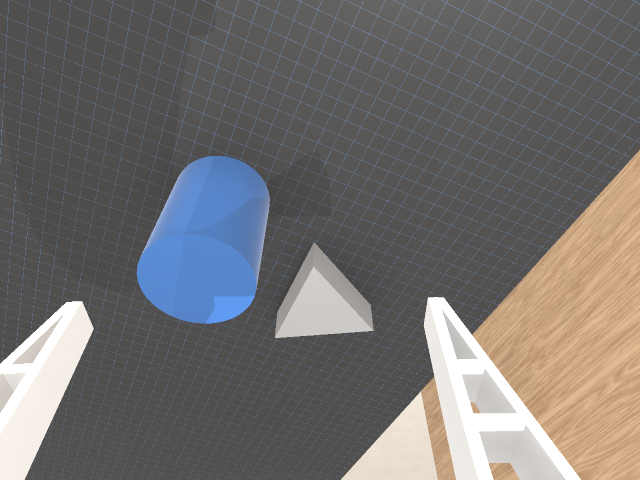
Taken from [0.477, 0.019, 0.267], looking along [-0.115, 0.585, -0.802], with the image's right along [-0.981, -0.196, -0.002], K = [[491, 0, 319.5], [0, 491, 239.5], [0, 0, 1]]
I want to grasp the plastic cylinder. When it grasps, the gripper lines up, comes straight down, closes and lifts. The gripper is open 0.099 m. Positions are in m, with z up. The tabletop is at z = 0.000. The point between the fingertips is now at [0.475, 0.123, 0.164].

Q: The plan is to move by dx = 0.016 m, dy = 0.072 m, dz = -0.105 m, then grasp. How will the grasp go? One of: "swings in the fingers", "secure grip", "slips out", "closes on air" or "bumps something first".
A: secure grip

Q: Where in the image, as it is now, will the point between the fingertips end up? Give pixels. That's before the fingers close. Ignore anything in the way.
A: [232, 264]
